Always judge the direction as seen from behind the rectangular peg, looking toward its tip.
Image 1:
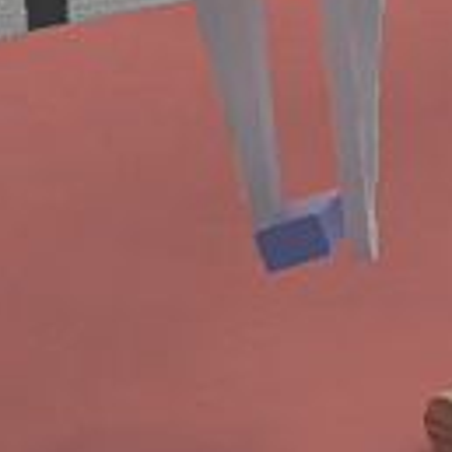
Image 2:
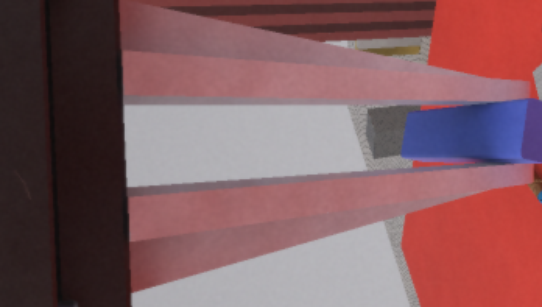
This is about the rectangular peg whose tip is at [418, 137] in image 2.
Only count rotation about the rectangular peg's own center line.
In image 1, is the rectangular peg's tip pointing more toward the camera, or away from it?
toward
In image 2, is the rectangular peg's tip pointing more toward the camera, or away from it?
away
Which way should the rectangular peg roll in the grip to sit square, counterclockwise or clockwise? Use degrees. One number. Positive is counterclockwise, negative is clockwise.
13
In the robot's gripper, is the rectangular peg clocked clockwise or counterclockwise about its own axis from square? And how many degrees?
13 degrees clockwise
